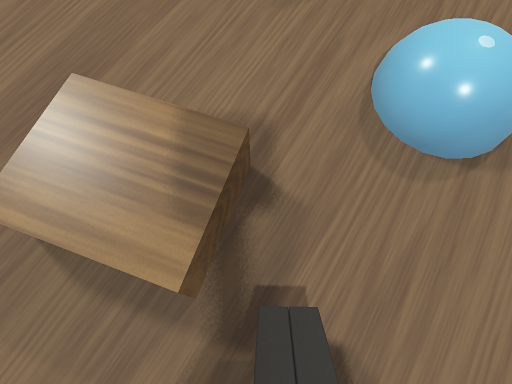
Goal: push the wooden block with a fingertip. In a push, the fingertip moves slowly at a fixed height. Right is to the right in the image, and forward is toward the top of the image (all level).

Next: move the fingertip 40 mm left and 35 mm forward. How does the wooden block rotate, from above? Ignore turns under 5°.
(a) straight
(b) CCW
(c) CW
a
